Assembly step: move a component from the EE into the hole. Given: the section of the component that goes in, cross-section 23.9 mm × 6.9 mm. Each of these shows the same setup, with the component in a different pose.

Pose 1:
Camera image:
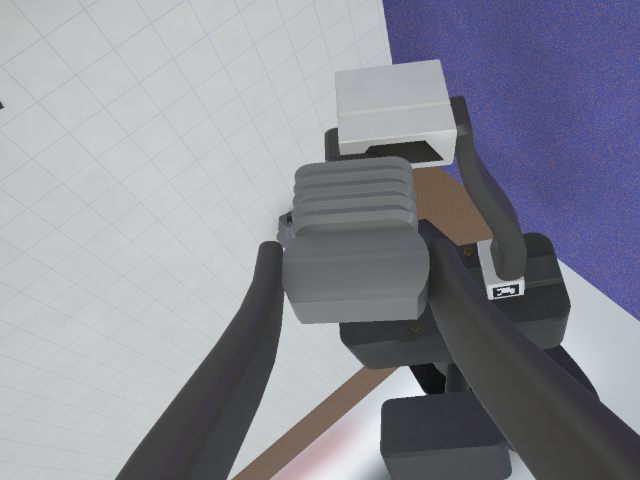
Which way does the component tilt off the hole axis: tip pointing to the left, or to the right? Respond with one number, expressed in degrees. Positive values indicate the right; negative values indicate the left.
2

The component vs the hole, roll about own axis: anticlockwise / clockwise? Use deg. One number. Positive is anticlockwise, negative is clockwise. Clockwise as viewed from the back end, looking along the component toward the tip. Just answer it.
1

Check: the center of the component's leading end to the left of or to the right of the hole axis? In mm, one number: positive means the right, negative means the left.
-13.3
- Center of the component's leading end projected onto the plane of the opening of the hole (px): [353, 160]

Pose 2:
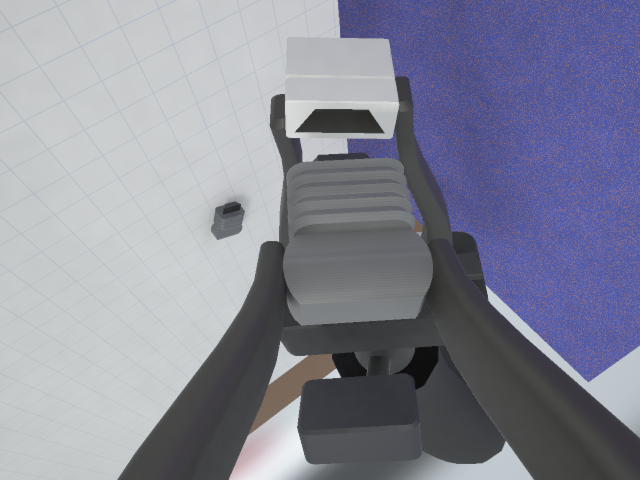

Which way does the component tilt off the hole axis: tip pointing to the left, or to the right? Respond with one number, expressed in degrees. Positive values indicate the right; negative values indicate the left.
-3

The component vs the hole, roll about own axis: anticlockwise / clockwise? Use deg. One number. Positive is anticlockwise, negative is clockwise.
2

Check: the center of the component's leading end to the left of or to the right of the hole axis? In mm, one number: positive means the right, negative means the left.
-0.6
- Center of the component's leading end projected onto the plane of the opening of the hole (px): [339, 133]

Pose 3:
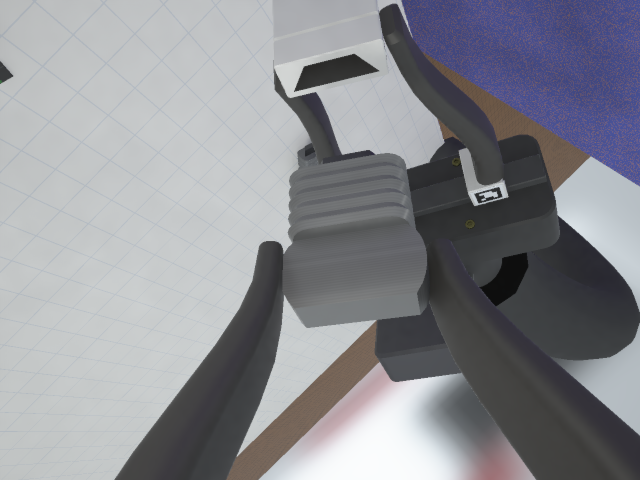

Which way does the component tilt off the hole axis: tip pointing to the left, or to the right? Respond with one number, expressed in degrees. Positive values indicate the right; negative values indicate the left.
2

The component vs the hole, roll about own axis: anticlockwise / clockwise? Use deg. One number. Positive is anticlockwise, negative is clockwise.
-2

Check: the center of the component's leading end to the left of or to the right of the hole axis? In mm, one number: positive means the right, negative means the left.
2.0
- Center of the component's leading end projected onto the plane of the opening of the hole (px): [340, 88]
